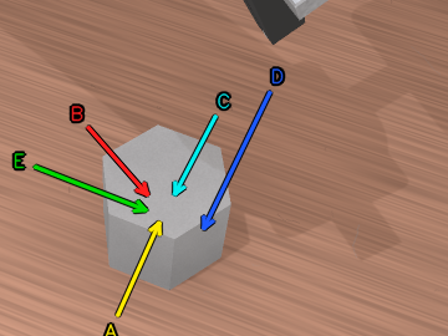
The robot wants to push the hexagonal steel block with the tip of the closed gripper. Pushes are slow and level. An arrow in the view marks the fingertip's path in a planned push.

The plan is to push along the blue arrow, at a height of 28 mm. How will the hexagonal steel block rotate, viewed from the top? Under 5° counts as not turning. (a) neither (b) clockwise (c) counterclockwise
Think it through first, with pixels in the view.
The push goes from [269, 92] to [204, 228].
In the view, it goes mostly down.
The center of mass is at [163, 208]. Projected to the push's height, it's at [164, 192].
The push's line passes right of the center of mass.
Pushing down, right of the center of mass, turns it clockwise.
Answer: b
